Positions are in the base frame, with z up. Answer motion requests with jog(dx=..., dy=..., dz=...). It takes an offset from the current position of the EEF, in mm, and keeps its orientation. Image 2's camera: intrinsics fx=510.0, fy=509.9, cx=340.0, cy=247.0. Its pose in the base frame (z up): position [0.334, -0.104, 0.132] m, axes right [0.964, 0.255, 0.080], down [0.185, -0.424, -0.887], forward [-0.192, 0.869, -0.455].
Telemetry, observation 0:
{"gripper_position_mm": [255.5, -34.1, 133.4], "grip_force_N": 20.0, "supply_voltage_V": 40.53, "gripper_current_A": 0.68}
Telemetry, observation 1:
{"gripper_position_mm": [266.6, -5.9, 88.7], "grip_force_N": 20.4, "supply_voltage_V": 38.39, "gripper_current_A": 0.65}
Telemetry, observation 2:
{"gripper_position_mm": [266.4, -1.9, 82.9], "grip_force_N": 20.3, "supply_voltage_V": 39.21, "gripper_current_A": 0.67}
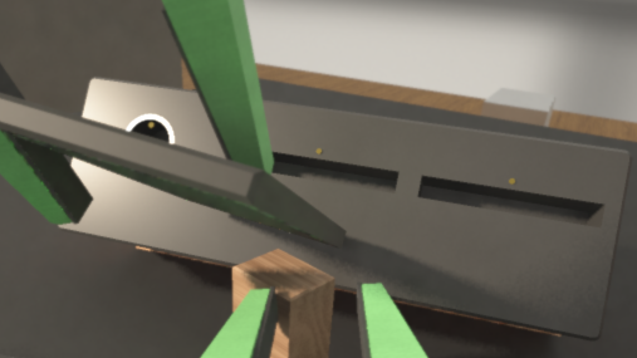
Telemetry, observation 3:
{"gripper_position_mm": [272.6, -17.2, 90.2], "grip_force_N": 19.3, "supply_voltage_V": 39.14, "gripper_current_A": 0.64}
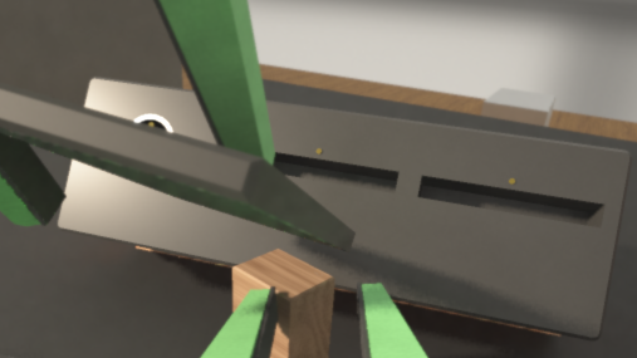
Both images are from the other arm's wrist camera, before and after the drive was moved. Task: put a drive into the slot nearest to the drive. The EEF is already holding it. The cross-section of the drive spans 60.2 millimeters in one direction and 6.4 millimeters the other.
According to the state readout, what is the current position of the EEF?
[272.6, -17.2, 90.2]

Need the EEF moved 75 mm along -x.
jog(dx=-75.0, dy=0.0, dz=0.0)

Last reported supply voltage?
39.14 V

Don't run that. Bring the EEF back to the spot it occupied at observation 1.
jog(dx=-6.0, dy=11.3, dz=-1.5)
